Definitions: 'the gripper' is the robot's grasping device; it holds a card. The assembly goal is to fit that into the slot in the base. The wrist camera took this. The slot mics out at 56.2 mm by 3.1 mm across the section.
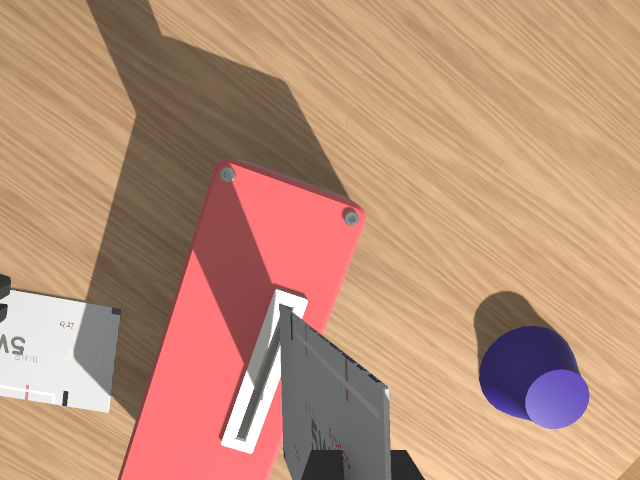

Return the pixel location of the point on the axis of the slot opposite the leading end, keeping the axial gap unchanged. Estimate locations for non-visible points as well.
(261, 384)

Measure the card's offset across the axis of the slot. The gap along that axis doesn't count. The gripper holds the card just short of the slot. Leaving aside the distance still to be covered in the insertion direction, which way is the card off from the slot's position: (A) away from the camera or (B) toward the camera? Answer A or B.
B

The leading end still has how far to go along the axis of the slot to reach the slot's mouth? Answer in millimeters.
7.2 mm

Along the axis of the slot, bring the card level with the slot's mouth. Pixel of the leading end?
(283, 369)

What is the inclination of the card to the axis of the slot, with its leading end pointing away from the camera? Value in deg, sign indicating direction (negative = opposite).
12.6

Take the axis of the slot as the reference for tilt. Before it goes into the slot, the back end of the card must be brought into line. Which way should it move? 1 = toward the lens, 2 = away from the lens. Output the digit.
2

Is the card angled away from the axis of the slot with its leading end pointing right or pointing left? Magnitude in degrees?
Left, 12.4 degrees

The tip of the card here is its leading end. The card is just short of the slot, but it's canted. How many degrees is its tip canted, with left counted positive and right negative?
+12.4°

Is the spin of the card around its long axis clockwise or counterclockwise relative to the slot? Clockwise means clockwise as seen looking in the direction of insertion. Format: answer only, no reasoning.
Counterclockwise

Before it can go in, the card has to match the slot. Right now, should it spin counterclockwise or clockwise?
clockwise

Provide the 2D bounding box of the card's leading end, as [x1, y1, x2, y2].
[279, 307, 285, 451]

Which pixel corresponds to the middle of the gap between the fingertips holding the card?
(357, 477)

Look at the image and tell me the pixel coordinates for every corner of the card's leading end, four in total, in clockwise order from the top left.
(279, 307), (281, 307), (285, 451), (283, 451)

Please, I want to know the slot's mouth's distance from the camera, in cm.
15.8 cm

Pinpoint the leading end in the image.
(282, 379)

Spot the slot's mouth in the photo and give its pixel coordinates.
(263, 374)

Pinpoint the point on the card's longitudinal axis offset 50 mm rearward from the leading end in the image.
(322, 449)

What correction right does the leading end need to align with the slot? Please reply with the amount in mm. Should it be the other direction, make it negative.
-7.1

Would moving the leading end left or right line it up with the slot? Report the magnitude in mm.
Left, 7.1 mm

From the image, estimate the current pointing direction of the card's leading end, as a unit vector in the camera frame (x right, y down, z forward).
[-0.28, 0.01, 0.96]

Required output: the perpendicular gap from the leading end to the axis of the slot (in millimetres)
7.8 mm
